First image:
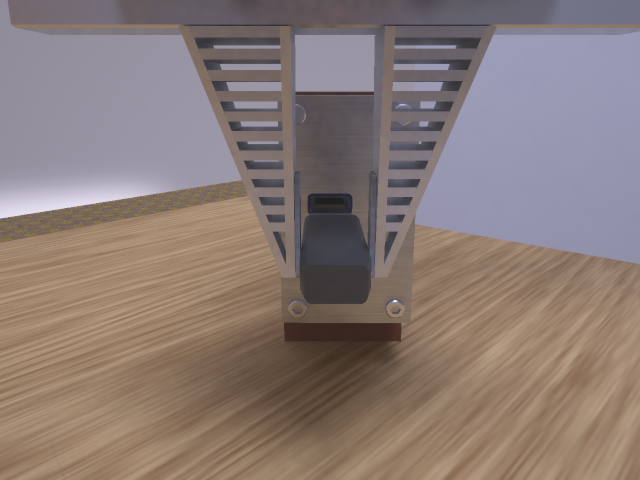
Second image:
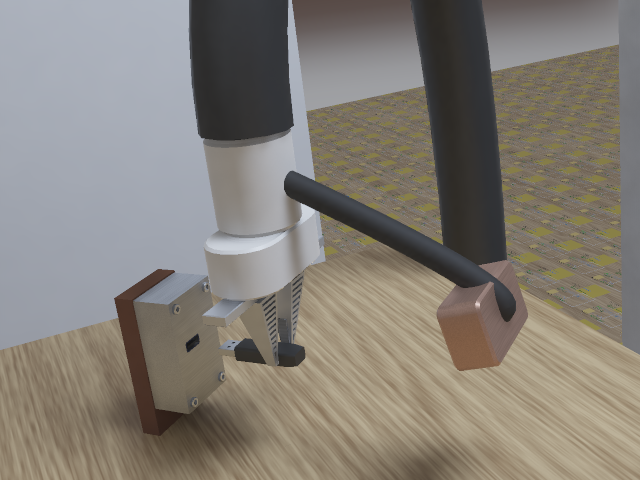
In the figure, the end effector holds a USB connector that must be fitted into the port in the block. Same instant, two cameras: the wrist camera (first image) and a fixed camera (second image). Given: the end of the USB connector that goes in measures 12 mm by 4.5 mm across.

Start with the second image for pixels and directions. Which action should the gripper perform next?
It's lined up and straight, so slide it straight in.
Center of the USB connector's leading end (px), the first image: [330, 221]
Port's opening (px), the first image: [329, 204]
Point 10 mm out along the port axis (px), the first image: [330, 210]
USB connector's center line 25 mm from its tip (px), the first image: [333, 245]
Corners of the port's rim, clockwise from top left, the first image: [309, 196], [349, 196], [349, 212], [309, 212]
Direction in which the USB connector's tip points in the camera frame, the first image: [0.00, -0.26, 0.96]
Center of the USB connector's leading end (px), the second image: [223, 347]
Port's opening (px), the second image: [192, 343]
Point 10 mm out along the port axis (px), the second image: [206, 344]
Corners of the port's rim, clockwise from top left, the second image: [186, 343], [197, 334], [199, 342], [187, 351]
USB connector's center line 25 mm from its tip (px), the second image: [259, 351]
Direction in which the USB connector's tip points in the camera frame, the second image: [-0.89, -0.05, 0.45]
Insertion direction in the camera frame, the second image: [-0.89, -0.05, 0.45]
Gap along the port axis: 22.4 mm
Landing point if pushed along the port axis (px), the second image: [192, 343]
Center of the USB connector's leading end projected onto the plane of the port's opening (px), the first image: [329, 204]
